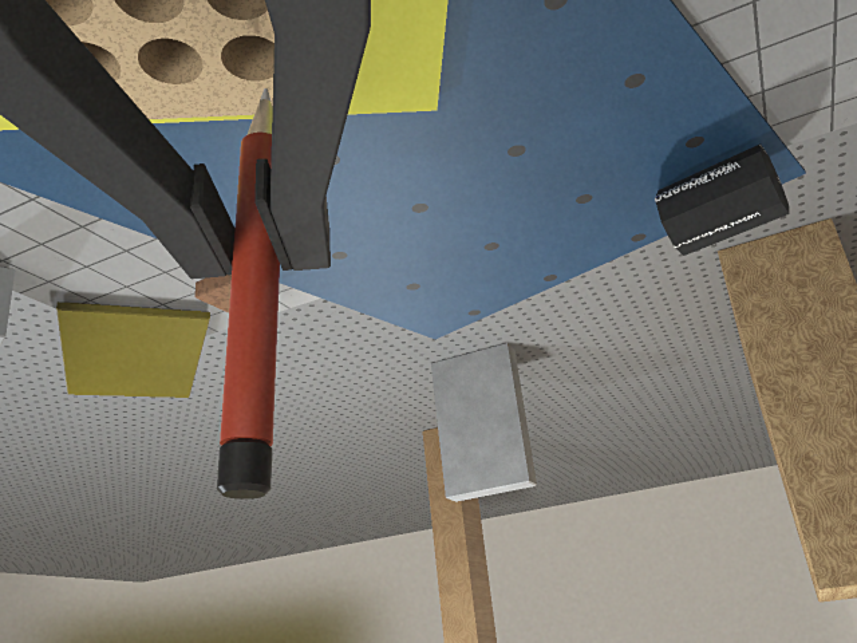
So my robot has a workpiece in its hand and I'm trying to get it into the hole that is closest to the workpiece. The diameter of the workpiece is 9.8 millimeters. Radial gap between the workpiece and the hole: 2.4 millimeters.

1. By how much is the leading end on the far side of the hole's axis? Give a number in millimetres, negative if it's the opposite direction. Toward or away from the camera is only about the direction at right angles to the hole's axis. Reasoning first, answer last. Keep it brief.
Leading end at [266, 89], hole at [252, 59]
Gap along the axis ≈ 6.9 mm
Pushed straight in, it lands at [265, 67]
Its miss has a component of 7.8 px away from the camera
Scale that way ≈ 3.08 px/mm
Offset = 7.8 / 3.08 = 2.5 mm
Final answer: 2.5
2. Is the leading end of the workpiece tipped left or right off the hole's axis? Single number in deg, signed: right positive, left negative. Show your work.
Leading end at [266, 89]
50 mm back along its center line: [255, 275]
If it were straight, that would be at [269, 275]
The difference has a component of 13.4 px left
At about 4.89 px/mm, that's 13.4 / 4.89 = 2.7 mm
Its tail end leans asin(2.7 / 50) = 3° that way, so its leading end points right
Final answer: 3
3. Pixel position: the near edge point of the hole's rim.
[252, 35]
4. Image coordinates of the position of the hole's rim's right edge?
[283, 60]
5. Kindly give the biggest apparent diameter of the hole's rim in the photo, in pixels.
63
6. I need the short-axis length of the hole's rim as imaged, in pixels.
45
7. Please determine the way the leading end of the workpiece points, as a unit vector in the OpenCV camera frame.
[-0.04, -0.91, 0.42]
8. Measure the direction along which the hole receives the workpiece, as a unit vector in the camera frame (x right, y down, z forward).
[-0.10, -0.90, 0.41]
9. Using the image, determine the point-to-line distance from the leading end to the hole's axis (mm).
3.9
